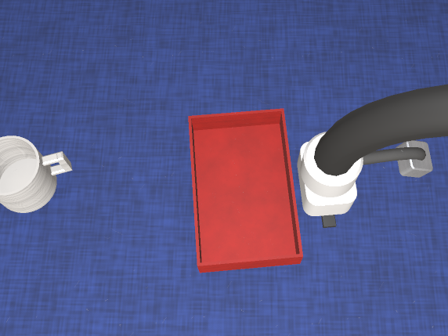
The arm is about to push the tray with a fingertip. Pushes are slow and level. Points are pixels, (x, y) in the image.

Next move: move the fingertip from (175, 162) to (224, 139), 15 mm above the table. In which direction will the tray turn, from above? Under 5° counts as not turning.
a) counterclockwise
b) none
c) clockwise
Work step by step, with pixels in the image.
In the image, it goes mostly right.
The center of mass is at (242, 190).
The push's line passes above the center of mass.
Pushing right, above the center of mass, turns it clockwise.
Answer: c
